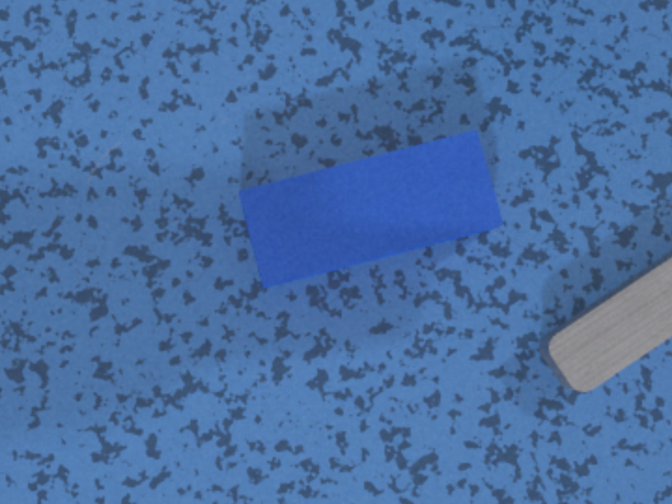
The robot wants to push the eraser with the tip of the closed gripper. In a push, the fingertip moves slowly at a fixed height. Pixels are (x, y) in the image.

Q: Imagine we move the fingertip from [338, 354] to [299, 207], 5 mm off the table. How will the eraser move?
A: It slides, and turns clockwise by about 45° (seen from above).
